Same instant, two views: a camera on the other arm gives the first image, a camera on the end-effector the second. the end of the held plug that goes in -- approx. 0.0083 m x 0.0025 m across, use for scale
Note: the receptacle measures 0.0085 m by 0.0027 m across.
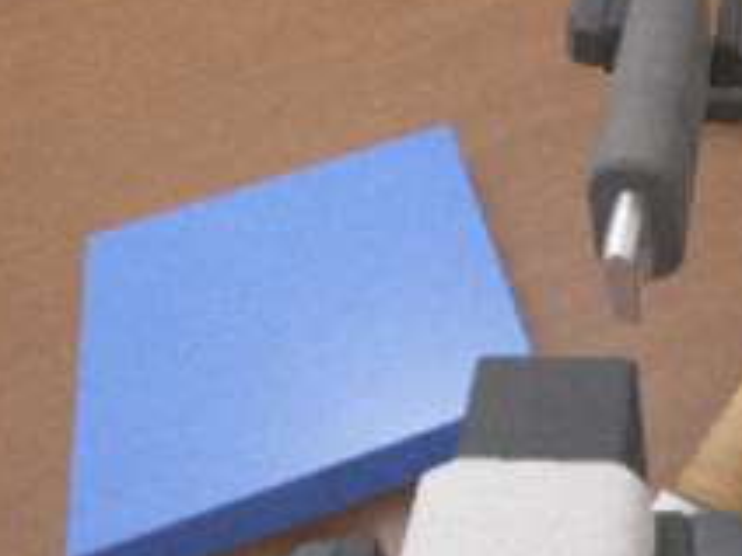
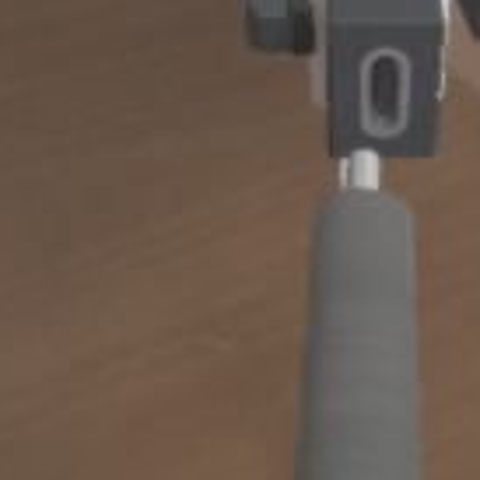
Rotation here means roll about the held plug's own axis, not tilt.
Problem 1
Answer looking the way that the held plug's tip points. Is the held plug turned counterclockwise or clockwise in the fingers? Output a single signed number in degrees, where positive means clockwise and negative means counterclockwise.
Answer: 10
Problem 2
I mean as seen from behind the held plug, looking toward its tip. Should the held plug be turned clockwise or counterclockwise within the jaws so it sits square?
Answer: Counterclockwise
